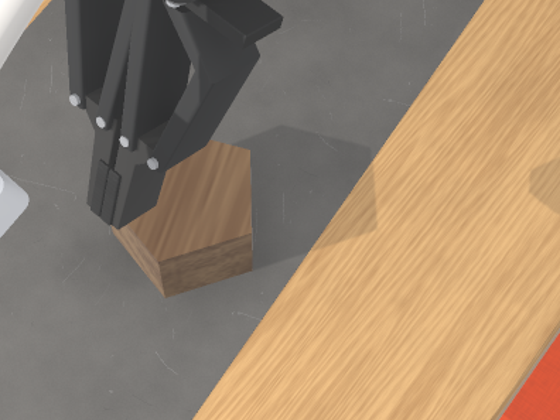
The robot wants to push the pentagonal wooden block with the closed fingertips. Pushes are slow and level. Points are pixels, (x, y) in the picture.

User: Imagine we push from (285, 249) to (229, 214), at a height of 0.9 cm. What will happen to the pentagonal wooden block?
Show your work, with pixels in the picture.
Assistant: In the picture, it goes mostly left.
The center of mass is at (187, 212). Projected to the push's height, it's at (189, 223).
The push's line passes above the center of mass.
Pushing left, above the center of mass, turns it counterclockwise.
Answer: It slides, and turns counterclockwise by about 10° (seen from above).
